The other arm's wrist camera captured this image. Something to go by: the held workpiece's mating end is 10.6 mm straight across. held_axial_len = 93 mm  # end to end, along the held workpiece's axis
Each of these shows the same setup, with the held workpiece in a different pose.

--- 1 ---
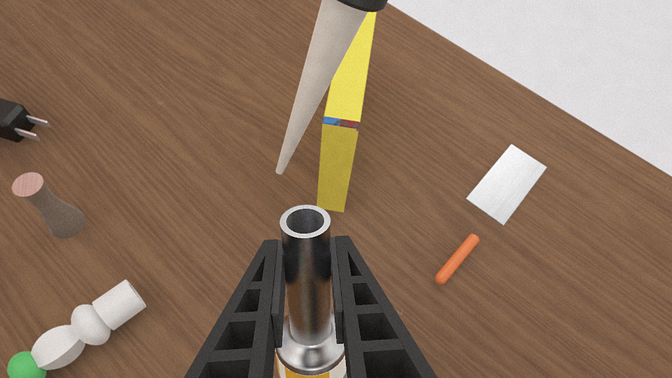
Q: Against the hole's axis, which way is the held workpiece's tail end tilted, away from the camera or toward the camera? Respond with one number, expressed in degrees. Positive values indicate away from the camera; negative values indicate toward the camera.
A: -5.8

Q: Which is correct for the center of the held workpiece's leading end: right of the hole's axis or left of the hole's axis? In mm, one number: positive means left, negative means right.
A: 6.6

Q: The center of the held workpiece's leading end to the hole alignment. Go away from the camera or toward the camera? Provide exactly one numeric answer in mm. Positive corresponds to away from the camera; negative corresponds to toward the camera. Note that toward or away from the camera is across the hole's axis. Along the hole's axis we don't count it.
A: -5.2

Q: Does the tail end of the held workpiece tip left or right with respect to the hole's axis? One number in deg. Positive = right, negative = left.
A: 20.9

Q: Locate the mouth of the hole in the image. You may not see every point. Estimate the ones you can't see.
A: (305, 220)

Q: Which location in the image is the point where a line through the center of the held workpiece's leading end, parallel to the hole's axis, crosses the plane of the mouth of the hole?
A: (282, 211)

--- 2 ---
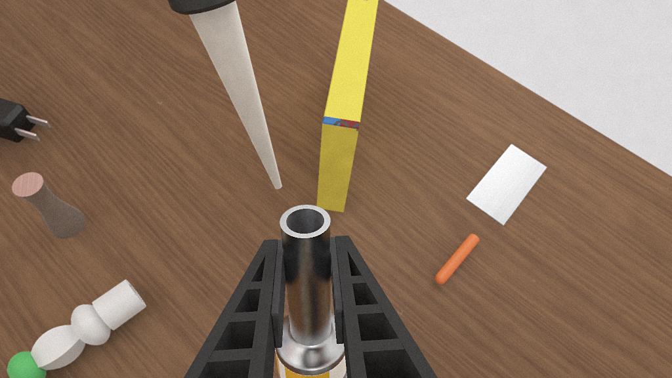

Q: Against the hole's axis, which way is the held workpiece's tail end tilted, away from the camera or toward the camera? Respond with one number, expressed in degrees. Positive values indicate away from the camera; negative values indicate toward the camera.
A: -1.0

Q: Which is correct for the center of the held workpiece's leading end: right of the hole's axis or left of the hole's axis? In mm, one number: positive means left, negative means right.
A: 7.1

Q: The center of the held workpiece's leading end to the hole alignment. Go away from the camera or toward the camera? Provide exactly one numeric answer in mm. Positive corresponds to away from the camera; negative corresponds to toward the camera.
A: -2.5

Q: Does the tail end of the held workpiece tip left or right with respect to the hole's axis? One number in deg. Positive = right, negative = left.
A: -11.8

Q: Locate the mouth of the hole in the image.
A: (305, 220)

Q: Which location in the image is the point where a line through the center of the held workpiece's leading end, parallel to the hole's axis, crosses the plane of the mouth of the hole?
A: (281, 217)

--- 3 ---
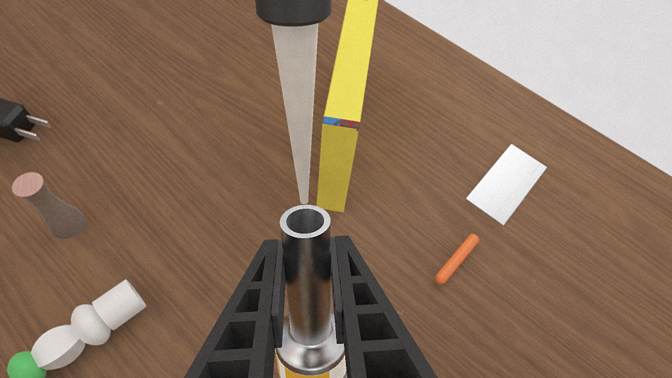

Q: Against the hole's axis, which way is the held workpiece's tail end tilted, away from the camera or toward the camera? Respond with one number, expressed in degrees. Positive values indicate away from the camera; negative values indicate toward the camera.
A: 0.0

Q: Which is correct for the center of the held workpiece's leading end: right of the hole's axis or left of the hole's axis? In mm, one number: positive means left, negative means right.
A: 0.0

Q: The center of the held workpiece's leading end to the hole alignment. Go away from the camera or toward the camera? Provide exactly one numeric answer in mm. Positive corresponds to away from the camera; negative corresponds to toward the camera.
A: 0.0

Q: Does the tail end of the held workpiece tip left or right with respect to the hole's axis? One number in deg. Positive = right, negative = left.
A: 0.0

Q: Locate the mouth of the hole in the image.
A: (305, 220)

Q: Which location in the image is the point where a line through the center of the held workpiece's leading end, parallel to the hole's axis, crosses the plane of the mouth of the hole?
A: (305, 220)

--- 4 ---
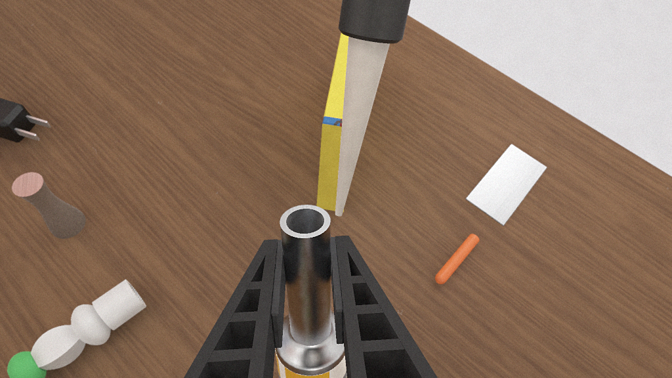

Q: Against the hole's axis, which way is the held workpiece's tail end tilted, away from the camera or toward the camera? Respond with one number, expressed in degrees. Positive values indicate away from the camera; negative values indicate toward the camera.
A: 9.7

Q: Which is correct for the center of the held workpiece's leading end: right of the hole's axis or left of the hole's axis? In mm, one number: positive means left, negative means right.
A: -10.1

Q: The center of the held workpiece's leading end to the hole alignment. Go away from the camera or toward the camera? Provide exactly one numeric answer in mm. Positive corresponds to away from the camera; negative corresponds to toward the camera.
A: -2.1

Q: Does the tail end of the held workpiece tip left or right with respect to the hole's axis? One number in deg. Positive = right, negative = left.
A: 8.7

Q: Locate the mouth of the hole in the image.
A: (305, 220)

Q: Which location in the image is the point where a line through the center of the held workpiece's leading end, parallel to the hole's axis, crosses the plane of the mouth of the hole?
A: (338, 215)

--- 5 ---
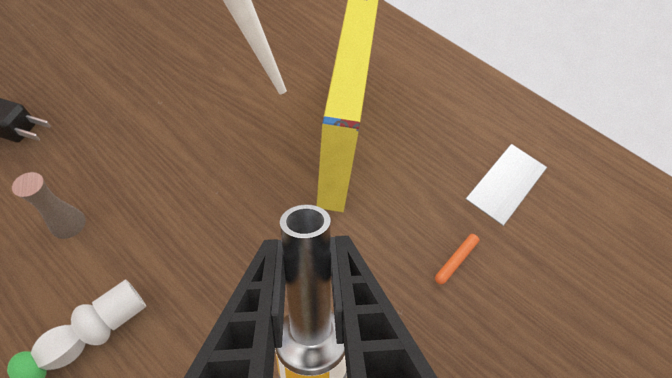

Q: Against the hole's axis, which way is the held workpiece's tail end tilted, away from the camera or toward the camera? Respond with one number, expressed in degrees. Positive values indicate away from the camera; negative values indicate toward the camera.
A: 11.7

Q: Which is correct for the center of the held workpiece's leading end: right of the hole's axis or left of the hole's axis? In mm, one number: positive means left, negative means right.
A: 3.9

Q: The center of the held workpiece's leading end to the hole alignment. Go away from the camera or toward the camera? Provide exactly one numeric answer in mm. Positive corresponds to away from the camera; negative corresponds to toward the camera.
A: -9.8

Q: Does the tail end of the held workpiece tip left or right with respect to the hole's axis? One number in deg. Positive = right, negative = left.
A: -22.2

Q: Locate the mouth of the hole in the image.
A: (305, 220)

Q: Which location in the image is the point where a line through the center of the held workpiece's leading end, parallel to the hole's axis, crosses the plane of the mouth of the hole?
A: (291, 201)

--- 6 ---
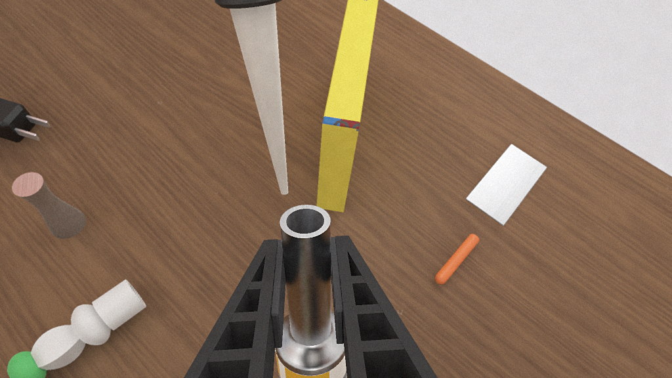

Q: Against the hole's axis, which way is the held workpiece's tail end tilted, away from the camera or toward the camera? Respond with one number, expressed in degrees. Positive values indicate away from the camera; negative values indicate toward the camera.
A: 5.4

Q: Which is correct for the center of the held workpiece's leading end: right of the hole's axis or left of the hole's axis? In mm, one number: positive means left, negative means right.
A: 5.5

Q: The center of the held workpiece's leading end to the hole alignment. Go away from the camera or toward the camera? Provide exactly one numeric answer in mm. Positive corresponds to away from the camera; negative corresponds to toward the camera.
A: -2.9

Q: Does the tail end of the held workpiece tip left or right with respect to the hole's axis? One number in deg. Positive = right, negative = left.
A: -4.3

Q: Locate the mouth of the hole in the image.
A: (305, 220)

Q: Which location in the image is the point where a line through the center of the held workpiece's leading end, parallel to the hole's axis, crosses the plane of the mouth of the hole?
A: (286, 215)
